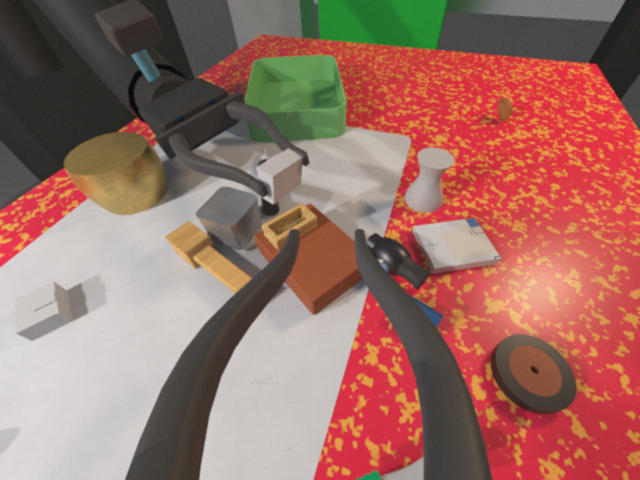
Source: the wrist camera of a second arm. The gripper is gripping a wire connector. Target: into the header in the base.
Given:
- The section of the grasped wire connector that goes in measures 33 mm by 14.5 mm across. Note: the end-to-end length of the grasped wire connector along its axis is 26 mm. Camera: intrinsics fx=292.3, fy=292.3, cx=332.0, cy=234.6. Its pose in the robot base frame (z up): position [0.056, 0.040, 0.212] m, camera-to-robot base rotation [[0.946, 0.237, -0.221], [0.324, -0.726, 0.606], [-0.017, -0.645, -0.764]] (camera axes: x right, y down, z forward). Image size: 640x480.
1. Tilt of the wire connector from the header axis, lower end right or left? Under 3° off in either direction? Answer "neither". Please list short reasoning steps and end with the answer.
Lower end at [280, 190]
20 mm back along its center line: [280, 169]
If it were straight, that would be at [276, 169]
The difference has a component of 4.1 px right
At about 1.36 px/mm, that's 4.1 / 1.36 = 3.0 mm
Its upper end leans asin(3.0 / 20) = 9° that way, so its lower end points left
Answer: left
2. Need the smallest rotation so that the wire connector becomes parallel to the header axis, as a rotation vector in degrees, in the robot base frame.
[5, -7, 0]
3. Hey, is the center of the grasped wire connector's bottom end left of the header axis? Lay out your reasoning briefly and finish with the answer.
Lower end at [280, 190], header at [289, 221]
Gap along the axis ≈ 24.0 mm
Pushed straight in, it lands at [285, 211]
Its miss has a component of 2.3 px left
Scale that way ≈ 1.2 px/mm
Offset = 2.3 / 1.2 = 1.9 mm
Answer: yes
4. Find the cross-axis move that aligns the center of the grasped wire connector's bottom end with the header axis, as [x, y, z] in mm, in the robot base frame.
[8.1, -9.1, 0.0]
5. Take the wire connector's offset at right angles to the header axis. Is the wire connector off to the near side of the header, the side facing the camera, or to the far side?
far
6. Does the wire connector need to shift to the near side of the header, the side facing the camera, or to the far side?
near
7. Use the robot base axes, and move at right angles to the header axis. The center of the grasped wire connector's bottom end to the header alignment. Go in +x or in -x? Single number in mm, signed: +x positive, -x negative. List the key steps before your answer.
Move right ≈ 2.0 mm, along [0.84, 0.54, 0.00]
Move away from the camera ≈ -12.0 mm, along [-0.54, 0.84, 0.00]
x: 2.0 × 0.84 + -12.0 × -0.54 = 8.2 mm
Answer: 8.2
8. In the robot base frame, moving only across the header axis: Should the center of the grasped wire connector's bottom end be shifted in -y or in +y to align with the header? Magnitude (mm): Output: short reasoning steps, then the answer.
Move right ≈ 2.0 mm, along [0.84, 0.54, 0.00]
Move away from the camera ≈ -12.0 mm, along [-0.54, 0.84, 0.00]
y: 2.0 × 0.54 + -12.0 × 0.84 = -9.0 mm
Answer: -y, 9.0 mm
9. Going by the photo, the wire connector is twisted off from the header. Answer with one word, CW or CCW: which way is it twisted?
CCW
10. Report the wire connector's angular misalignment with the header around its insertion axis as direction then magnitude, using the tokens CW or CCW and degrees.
CCW 16
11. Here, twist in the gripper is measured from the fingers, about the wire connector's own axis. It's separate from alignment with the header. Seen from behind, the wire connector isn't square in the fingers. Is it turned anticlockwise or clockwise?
anticlockwise
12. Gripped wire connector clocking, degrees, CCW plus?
+10°
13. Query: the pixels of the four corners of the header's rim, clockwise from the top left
[267, 225], [300, 207], [311, 216], [277, 236]
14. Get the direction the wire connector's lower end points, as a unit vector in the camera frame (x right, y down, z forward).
[-0.13, 0.67, 0.73]
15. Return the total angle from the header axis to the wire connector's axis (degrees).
9°
